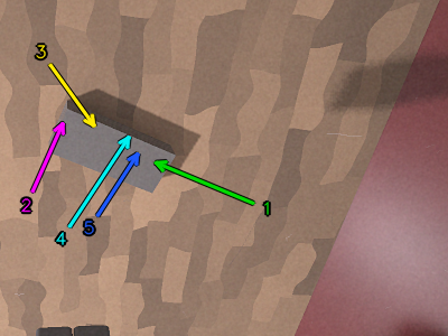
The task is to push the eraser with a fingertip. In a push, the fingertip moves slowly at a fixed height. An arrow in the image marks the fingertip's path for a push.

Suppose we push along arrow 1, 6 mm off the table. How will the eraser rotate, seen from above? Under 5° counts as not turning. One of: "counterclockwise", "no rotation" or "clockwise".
no rotation
